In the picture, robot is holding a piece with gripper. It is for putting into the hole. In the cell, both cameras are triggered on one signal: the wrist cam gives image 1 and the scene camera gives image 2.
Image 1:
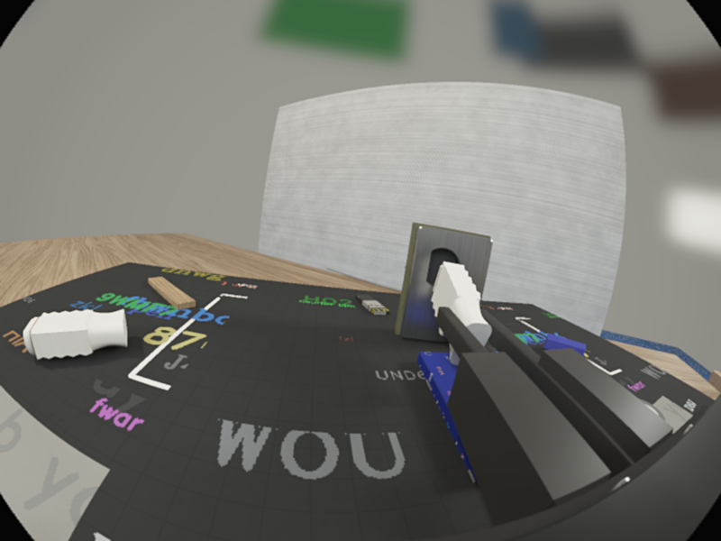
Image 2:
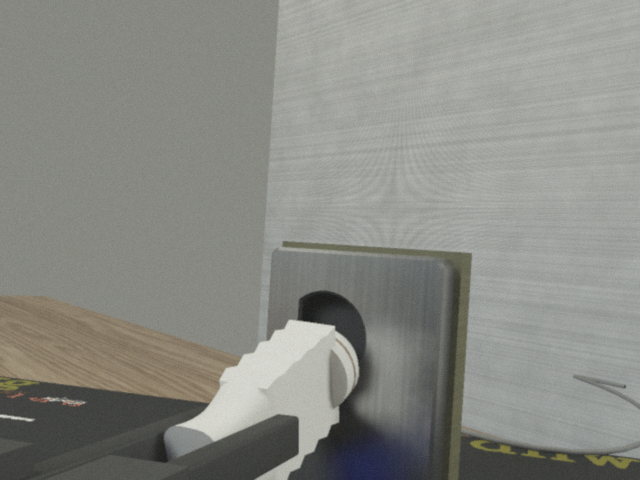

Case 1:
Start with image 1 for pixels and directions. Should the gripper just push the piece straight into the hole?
Not yet. Swing the piece's back end 18° toward the top of the picture, pivoting on its tip. Move the piece 2 mm to the left and 7 mm toward the top of the picture. Then push it straight in.
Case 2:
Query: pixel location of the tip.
(445, 277)
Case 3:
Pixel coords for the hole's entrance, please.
(441, 268)
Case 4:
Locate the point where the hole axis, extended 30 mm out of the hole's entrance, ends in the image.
(452, 275)
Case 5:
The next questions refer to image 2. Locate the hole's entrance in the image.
(323, 337)
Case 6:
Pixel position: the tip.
(326, 359)
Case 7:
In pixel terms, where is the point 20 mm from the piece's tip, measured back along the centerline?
(297, 387)
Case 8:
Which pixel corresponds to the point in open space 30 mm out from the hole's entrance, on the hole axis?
(276, 346)
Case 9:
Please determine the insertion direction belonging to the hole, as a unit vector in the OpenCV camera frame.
[0.45, 0.03, 0.89]
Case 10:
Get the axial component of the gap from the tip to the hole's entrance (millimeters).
3
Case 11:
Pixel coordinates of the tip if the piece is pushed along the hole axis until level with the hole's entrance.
(331, 358)
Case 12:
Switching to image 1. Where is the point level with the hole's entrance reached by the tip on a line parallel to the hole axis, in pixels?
(443, 276)
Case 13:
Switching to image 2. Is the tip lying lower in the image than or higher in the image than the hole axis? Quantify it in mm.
7 mm lower
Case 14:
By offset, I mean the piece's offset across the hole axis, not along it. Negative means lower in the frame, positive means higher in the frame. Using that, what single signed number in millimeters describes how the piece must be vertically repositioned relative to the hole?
+7 mm
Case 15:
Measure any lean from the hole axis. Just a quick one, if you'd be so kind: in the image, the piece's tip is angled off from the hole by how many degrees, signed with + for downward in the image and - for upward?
-17°
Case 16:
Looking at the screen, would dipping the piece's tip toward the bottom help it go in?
Yes
